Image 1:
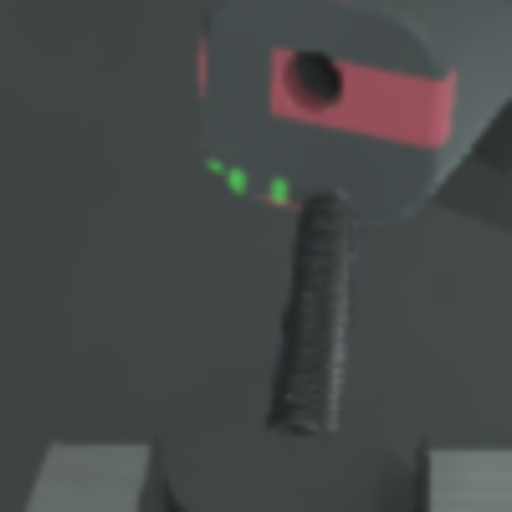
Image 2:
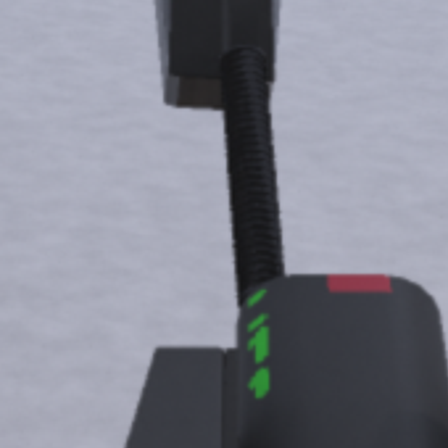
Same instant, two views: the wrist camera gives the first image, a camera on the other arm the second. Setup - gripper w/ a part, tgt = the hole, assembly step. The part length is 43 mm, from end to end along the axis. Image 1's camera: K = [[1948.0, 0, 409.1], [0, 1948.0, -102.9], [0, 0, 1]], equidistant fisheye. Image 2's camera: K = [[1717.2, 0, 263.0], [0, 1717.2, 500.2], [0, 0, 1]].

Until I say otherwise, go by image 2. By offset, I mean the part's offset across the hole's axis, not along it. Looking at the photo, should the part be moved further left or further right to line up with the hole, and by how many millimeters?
Further right, 8.7 mm

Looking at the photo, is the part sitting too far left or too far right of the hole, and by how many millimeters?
Too far left, 8.7 mm

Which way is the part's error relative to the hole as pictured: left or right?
Left

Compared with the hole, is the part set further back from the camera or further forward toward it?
Further forward

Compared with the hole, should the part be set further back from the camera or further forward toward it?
Further back

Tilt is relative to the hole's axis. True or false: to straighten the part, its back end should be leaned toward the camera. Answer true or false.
false

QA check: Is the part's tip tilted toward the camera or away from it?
The tip is tilted 17° away from the camera.

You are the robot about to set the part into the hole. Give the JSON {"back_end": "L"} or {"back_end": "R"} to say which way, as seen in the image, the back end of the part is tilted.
{"back_end": "L"}
